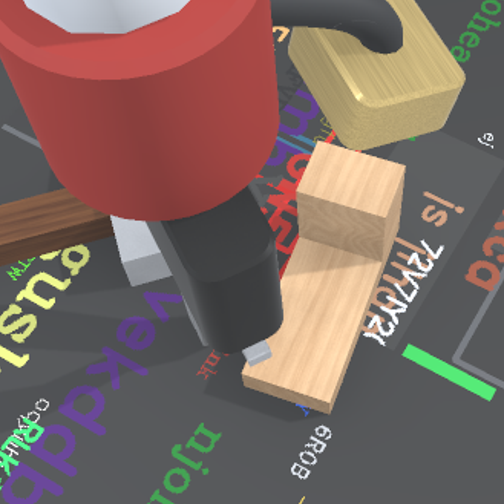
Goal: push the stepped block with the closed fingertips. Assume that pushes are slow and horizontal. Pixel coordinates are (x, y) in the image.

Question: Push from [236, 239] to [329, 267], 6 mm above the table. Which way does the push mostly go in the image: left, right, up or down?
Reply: right

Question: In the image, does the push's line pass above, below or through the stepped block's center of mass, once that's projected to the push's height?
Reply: Through it

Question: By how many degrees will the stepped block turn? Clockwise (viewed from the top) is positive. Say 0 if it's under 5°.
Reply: 0
